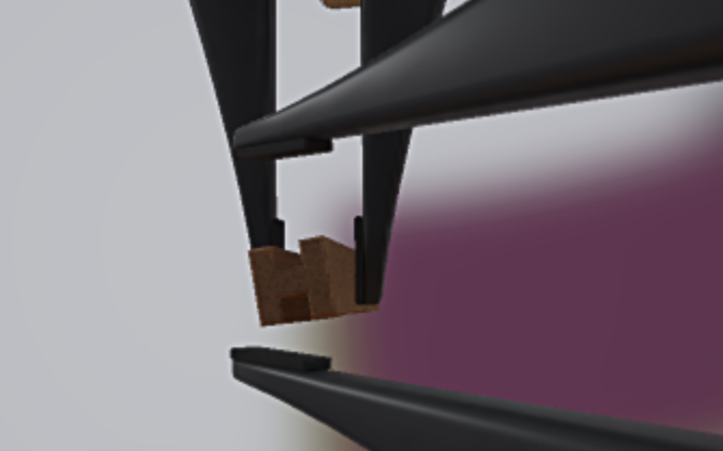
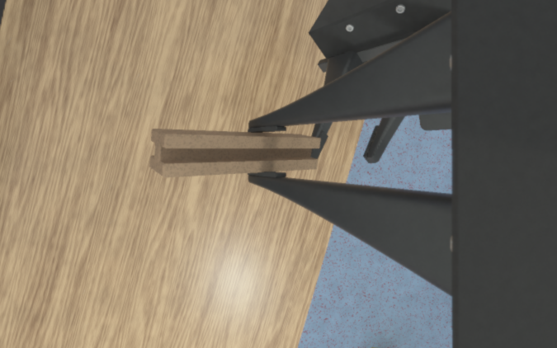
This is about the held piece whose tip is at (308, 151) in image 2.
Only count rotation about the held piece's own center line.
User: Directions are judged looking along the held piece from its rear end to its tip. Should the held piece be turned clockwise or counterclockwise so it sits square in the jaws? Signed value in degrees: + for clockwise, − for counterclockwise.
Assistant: -10
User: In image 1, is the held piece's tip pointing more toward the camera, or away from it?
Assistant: toward
